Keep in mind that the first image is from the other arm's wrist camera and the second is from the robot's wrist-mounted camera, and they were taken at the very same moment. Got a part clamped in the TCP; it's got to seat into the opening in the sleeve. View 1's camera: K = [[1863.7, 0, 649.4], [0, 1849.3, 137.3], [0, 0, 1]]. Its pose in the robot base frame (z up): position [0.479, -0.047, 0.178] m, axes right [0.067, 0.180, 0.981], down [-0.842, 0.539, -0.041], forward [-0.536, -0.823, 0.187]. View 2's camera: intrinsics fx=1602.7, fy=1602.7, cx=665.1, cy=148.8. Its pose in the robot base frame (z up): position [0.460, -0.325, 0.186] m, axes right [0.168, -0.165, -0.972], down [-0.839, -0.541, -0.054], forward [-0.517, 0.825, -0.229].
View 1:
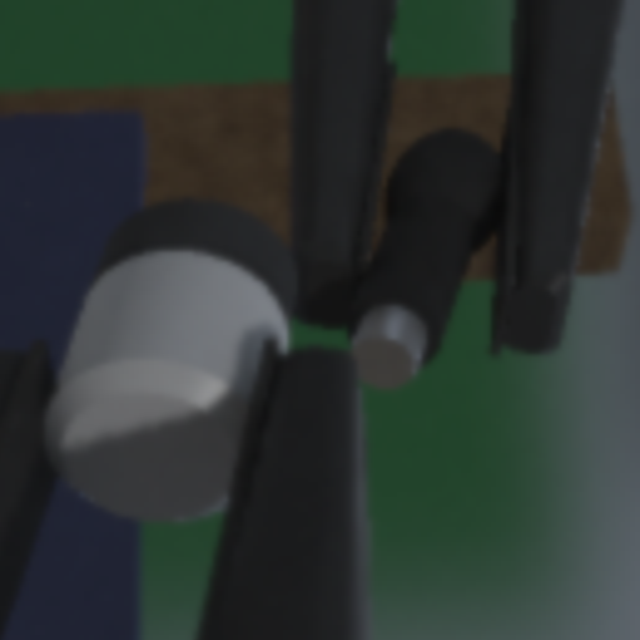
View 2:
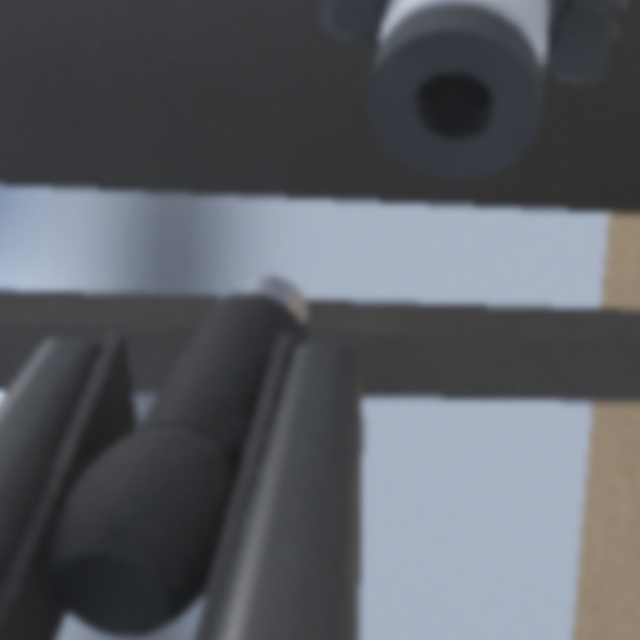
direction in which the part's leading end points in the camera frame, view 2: [0.13, -0.52, 0.84]
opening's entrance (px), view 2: (454, 106)
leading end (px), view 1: (382, 362)
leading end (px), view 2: (275, 302)
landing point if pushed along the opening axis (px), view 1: (372, 436)
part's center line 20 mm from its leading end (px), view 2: (200, 435)
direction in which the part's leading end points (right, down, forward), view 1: [-0.11, 0.51, -0.85]
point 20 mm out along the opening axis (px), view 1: (232, 156)
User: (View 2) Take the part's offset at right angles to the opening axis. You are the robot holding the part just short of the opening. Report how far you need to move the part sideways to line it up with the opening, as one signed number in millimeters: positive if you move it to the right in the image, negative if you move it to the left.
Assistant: +12.9 mm
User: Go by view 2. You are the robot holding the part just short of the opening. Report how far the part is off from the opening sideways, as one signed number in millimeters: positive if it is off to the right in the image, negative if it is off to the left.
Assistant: -12.9 mm
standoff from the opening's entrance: 11.2 mm
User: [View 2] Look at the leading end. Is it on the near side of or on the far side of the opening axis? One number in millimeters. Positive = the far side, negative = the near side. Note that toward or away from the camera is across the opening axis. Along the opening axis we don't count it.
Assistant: 20.4
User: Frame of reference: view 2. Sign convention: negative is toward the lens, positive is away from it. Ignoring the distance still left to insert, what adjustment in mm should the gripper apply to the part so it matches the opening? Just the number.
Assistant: -20.4
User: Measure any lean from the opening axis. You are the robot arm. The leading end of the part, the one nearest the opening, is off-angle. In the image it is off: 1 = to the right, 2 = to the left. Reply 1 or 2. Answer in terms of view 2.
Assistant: 1
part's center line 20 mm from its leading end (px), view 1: (424, 252)
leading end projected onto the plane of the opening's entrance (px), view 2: (293, 238)
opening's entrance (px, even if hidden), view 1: (200, 277)
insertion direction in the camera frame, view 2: [-0.03, -0.53, 0.85]
